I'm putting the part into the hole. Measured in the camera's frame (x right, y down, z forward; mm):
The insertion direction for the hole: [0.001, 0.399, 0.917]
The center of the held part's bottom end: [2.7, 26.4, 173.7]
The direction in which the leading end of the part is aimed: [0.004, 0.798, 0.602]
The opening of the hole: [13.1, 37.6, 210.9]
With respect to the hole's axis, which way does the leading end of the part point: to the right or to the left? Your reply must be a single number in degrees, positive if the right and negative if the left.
0

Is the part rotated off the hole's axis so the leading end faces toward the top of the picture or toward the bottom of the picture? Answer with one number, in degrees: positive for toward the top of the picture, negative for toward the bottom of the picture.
-29

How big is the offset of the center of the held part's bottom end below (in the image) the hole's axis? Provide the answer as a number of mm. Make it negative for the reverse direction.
4.6

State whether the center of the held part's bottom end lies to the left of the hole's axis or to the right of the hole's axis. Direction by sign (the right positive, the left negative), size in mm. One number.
-10.4
